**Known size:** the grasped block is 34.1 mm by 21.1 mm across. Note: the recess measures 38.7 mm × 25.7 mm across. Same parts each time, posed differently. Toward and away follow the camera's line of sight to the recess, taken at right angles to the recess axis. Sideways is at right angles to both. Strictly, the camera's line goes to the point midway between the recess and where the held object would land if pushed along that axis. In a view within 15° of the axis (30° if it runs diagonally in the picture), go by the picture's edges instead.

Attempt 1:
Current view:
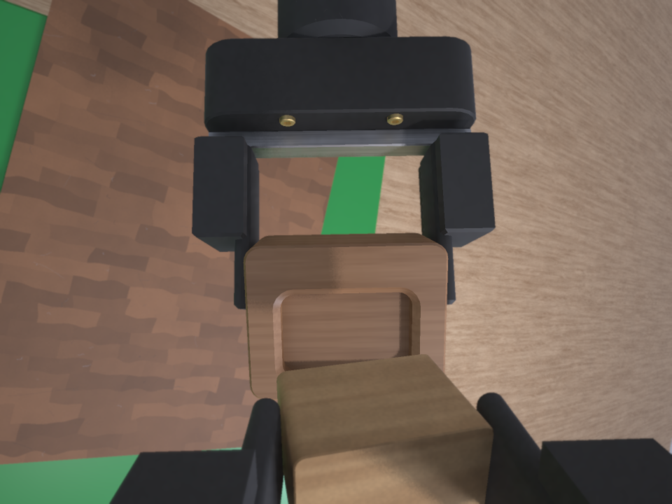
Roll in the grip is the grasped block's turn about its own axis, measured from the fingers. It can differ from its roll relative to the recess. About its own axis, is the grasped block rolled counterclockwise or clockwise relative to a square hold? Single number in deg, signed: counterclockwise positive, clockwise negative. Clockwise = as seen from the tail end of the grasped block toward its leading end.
-1
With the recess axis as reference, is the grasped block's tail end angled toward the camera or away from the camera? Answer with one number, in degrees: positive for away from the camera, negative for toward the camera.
9
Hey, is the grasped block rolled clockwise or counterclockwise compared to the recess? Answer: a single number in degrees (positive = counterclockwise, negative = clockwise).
0

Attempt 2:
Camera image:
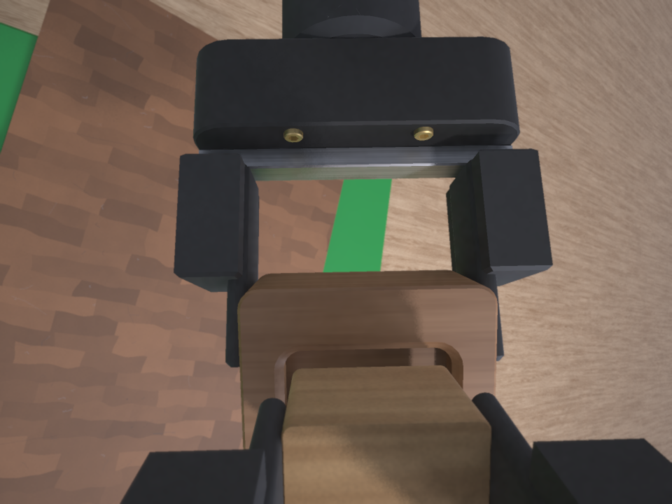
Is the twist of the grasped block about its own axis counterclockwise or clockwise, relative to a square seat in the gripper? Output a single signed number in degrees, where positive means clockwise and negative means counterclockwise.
0
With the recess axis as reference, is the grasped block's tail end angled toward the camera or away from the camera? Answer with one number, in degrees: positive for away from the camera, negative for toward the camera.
0
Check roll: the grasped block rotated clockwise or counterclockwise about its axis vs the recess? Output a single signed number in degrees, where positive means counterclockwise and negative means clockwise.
0

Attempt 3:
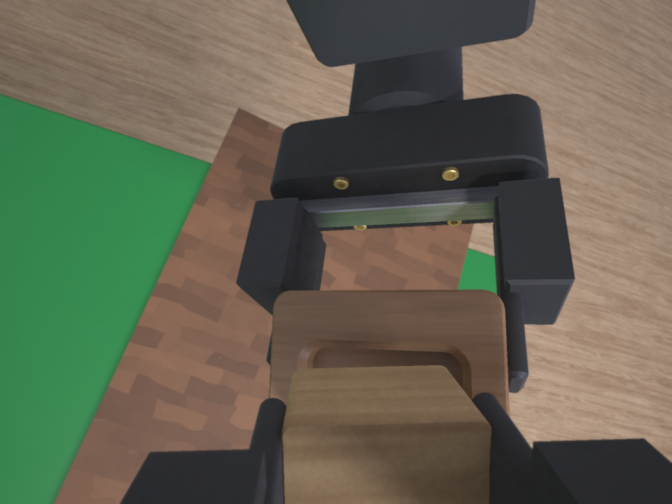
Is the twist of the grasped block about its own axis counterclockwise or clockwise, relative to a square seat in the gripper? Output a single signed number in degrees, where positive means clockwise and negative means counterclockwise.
0
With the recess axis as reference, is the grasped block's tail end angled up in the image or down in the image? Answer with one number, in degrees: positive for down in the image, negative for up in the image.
16
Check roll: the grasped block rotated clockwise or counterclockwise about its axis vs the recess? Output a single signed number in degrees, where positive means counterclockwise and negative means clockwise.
0

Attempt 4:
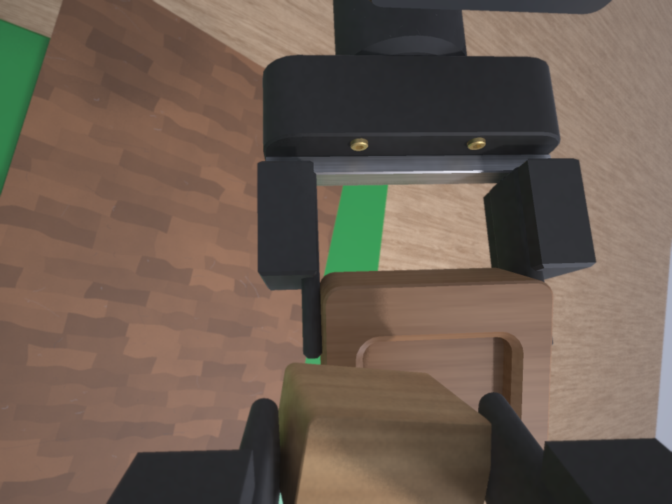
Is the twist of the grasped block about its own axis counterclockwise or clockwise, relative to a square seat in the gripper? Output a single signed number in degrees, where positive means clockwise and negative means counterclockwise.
11
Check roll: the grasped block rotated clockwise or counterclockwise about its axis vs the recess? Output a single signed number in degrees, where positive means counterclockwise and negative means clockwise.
-11

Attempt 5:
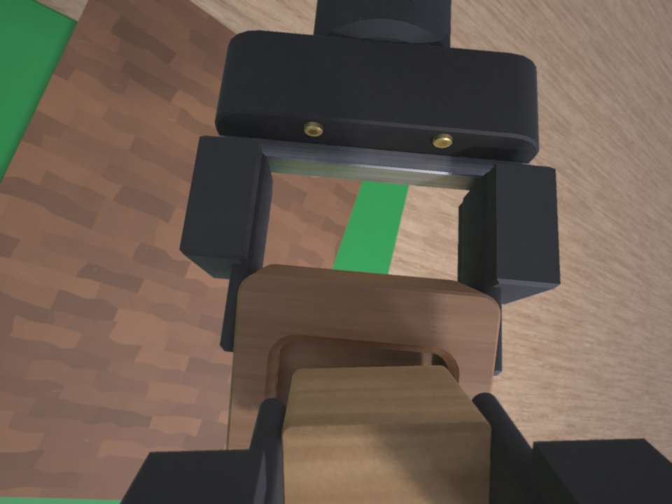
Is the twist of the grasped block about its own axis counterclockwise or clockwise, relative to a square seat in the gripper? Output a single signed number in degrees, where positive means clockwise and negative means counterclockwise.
0
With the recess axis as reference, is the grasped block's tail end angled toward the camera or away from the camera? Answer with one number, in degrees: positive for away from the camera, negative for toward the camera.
2
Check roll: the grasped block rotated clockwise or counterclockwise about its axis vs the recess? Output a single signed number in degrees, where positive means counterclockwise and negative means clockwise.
6

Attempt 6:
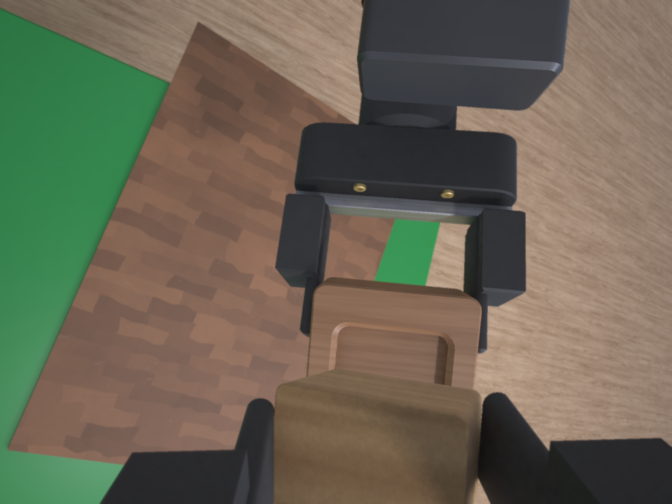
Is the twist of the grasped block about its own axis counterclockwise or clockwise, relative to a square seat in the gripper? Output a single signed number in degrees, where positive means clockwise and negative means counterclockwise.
6
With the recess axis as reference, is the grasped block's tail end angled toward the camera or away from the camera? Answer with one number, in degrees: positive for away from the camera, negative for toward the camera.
-12
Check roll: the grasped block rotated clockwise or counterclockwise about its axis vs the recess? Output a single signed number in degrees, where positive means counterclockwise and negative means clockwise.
2

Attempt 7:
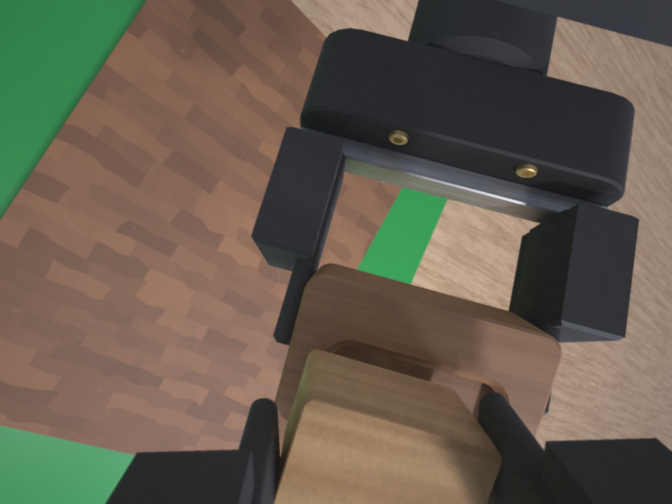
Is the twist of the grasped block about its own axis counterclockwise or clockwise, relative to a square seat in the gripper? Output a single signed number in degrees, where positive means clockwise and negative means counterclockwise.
18
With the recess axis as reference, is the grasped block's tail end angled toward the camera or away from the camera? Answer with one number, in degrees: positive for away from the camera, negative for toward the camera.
2
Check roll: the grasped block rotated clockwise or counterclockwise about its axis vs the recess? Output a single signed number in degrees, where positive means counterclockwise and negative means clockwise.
-2

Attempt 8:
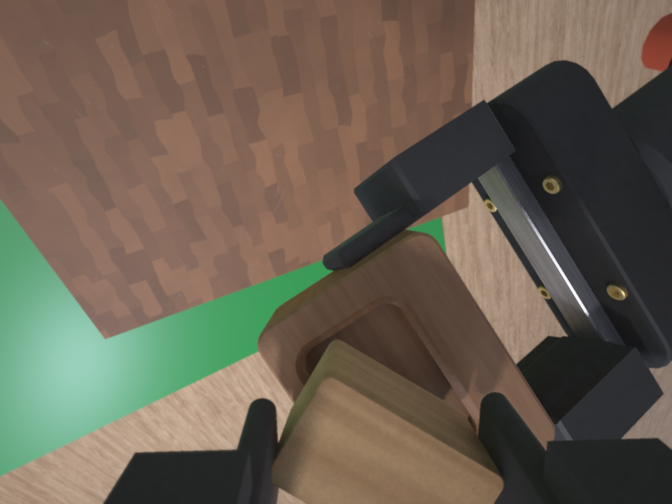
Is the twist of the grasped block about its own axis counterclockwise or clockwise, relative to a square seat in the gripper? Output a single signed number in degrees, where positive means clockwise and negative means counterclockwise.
31
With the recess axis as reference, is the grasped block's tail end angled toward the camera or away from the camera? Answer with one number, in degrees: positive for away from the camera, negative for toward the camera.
-3
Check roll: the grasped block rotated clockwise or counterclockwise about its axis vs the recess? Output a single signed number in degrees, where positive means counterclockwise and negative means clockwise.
27
